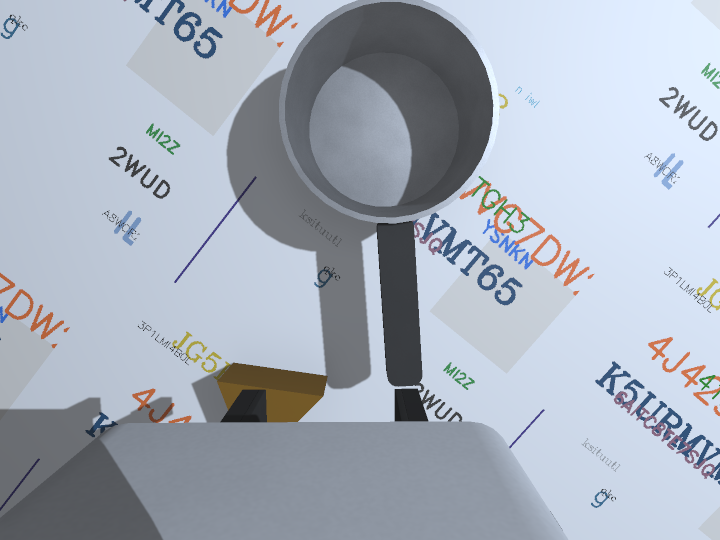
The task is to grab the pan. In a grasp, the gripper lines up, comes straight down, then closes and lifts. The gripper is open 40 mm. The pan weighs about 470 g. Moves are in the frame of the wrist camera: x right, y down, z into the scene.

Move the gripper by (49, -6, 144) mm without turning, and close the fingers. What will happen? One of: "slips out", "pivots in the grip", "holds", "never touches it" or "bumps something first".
bumps something first
